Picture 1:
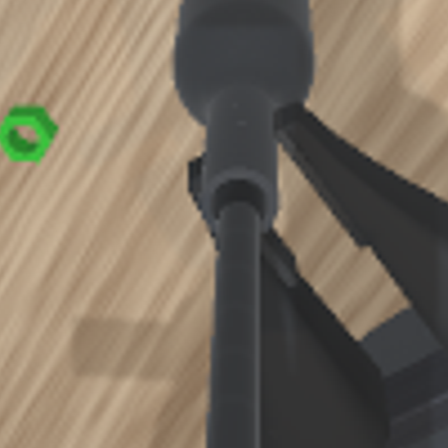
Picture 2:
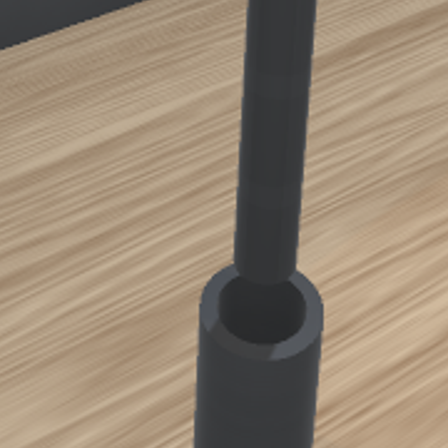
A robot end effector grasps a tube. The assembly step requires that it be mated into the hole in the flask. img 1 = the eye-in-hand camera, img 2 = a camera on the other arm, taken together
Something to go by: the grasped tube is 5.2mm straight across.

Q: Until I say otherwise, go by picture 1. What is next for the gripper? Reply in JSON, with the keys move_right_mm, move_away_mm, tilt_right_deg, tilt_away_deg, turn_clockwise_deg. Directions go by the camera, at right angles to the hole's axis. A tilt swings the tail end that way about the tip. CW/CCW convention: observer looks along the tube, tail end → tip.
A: {"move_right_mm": 0.0, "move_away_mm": 0.0, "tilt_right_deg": 0, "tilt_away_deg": 0, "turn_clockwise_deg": 0}
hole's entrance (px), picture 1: [239, 204]
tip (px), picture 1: [238, 220]
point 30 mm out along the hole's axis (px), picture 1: [235, 319]
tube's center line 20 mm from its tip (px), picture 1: [236, 296]
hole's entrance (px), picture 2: [261, 306]
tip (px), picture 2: [264, 259]
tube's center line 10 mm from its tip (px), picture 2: [272, 152]
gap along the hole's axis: 5 mm
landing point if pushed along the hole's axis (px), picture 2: [261, 306]
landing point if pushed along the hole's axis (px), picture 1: [239, 204]
